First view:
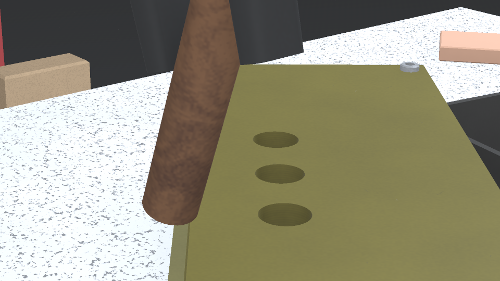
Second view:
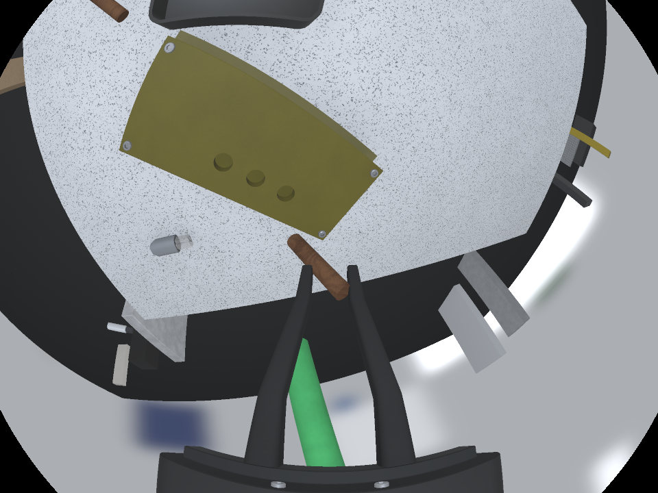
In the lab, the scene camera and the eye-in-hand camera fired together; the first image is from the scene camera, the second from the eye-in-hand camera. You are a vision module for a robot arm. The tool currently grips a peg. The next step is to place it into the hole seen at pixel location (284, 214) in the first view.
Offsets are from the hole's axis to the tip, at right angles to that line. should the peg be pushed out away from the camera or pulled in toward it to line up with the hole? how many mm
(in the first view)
pushed out away from the camera, 20.1 mm
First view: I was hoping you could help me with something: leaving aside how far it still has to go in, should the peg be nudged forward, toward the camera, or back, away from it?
back
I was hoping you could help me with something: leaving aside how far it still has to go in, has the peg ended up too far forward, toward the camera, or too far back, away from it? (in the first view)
forward
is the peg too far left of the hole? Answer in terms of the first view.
yes
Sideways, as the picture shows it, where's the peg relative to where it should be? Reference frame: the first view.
Too far left
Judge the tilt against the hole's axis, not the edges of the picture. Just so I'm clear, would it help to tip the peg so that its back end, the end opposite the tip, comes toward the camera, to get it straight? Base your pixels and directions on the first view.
No
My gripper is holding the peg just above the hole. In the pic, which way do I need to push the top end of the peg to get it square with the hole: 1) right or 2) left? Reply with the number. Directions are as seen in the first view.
2
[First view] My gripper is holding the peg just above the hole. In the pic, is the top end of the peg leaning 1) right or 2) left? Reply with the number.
1
